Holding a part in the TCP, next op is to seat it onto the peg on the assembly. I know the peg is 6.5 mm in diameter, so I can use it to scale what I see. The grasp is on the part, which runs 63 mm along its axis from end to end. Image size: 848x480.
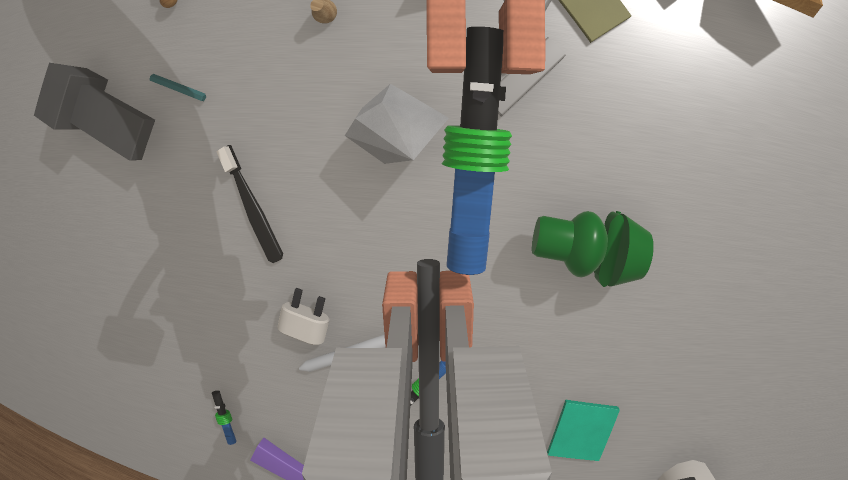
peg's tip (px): (428,262)
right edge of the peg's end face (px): (439,262)
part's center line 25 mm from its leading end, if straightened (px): (467,177)
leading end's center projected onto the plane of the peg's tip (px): (466,269)
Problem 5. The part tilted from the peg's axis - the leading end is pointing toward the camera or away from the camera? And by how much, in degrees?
0°
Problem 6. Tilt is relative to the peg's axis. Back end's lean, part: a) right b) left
a
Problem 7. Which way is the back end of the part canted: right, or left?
It's canted right.
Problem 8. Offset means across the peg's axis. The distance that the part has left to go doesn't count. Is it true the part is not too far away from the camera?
Yes
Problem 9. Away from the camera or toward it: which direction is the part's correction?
Away from the camera.
